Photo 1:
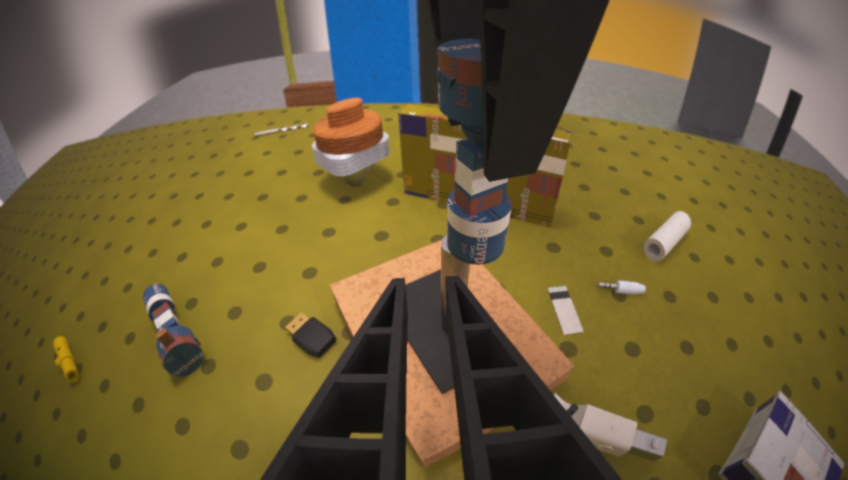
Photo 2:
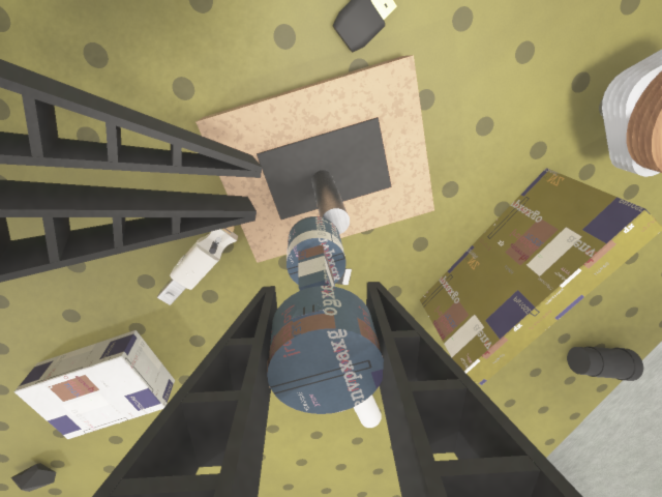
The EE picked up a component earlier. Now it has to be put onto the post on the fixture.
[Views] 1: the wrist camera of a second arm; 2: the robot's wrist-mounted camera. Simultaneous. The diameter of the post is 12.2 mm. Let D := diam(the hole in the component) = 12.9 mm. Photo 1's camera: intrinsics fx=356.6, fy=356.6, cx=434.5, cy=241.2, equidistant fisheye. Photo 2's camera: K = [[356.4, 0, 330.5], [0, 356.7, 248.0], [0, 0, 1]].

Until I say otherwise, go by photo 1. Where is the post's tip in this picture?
[456, 243]

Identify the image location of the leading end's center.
[475, 243]

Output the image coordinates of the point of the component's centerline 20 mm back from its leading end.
[479, 201]

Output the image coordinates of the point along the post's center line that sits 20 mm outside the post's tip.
[457, 202]

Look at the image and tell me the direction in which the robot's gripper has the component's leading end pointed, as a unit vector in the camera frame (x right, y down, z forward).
[0.01, 0.71, 0.70]

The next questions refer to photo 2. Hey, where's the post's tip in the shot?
[335, 222]

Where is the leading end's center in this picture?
[314, 240]

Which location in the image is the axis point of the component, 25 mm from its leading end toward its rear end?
[317, 272]

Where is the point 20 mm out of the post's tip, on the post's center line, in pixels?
[342, 243]

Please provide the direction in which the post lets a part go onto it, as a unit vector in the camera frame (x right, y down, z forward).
[-0.11, -0.46, 0.88]

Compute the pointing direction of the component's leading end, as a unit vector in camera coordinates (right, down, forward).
[-0.08, -0.46, 0.88]

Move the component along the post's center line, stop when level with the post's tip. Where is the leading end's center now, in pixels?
[312, 232]

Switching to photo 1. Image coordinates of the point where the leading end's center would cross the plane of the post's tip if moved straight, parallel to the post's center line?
[474, 257]

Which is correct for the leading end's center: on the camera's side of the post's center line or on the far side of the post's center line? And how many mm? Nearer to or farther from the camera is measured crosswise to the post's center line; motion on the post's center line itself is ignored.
7.4 mm to the camera's side

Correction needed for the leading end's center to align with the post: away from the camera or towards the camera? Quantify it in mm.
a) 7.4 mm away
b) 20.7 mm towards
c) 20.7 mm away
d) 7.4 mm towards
a

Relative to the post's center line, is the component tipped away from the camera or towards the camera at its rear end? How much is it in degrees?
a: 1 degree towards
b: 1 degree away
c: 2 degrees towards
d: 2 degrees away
c

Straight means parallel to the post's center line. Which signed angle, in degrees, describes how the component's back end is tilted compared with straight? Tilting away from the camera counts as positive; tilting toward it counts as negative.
-2°

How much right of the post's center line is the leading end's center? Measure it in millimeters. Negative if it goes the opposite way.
7.5

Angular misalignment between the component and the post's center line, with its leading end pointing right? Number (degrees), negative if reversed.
0
